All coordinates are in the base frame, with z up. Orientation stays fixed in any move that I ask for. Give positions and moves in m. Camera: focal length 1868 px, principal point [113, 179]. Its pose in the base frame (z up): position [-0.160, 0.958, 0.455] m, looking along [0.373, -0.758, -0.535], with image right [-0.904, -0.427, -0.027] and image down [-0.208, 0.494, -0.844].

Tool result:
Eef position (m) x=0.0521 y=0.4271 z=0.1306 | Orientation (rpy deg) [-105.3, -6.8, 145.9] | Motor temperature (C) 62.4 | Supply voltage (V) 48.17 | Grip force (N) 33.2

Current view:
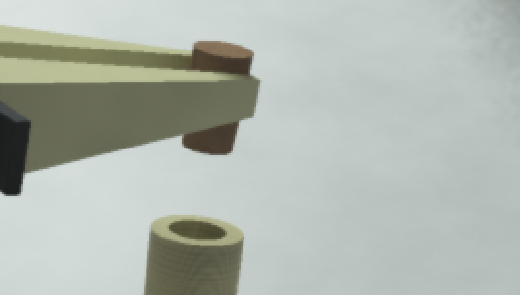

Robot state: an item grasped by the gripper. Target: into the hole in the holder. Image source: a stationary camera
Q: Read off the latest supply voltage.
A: 48.17 V
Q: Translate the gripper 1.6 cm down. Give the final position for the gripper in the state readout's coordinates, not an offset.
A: x=0.0521 y=0.4271 z=0.1146
